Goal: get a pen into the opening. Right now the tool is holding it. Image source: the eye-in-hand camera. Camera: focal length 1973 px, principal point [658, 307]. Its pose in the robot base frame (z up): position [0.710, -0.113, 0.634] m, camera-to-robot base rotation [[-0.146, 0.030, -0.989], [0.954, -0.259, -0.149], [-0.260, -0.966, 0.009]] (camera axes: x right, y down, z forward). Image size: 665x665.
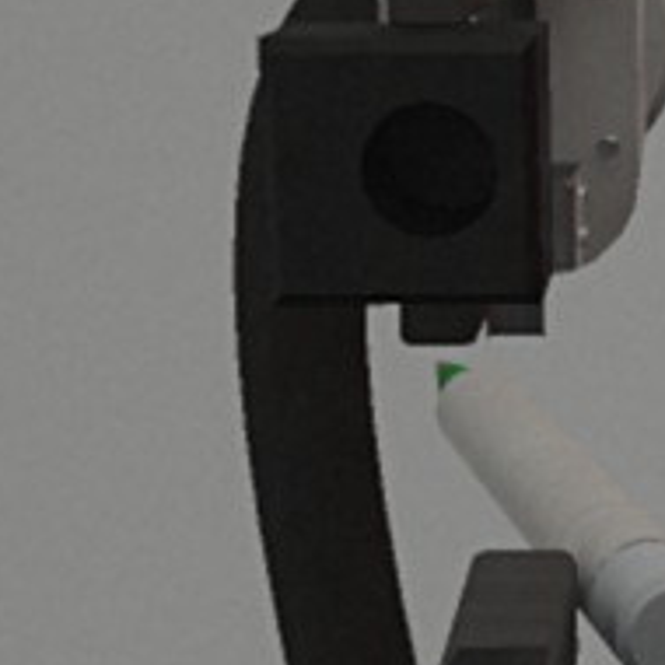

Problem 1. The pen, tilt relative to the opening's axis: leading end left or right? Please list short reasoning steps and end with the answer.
Leading end at [439, 363]
50 mm back along its center line: [530, 467]
If it were straight, that would be at [382, 478]
The difference has a component of 144.9 px right
At about 9.19 px/mm, that's 144.9 / 9.19 = 15.8 mm
Its tail end leans asin(15.8 / 50) = 18° that way, so its leading end points left
Final answer: Left

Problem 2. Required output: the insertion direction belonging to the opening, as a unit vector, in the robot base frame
[-0.97, -0.08, 0.22]

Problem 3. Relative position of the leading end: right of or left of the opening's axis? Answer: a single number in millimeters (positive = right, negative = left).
1.0

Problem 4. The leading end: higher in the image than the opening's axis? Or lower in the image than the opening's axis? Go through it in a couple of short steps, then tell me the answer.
Leading end at [439, 363], opening at [429, 170]
Gap along the axis ≈ 2.5 mm
Pushed straight in, it lands at [441, 359]
Its miss has a component of 188.6 px down in the image
Scale that way ≈ 7.39 px/mm
Offset = 188.6 / 7.39 = 25.5 mm
Final answer: Lower

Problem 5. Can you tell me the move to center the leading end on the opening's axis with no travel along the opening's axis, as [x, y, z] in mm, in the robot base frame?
[5.0, 6.3, 24.2]

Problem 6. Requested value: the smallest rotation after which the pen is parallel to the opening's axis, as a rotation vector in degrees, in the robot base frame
[-4, -5, -17]

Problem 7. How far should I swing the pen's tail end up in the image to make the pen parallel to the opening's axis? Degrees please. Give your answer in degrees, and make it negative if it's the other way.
-1

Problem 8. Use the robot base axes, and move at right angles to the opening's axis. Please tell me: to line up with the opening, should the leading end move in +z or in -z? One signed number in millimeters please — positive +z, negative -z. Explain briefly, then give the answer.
Move right ≈ -1.0 mm, along [-0.13, 0.96, -0.26]
Move down in the image ≈ -25.5 mm, along [-0.19, -0.29, -0.94]
z: -1.0 × -0.26 + -25.5 × -0.94 = 24.2 mm
Final answer: 24.2

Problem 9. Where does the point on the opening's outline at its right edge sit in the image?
[498, 170]

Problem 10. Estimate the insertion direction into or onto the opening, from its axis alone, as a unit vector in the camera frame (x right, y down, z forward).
[0.01, -0.22, 0.98]

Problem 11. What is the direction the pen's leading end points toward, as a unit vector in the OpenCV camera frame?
[-0.30, -0.20, 0.93]
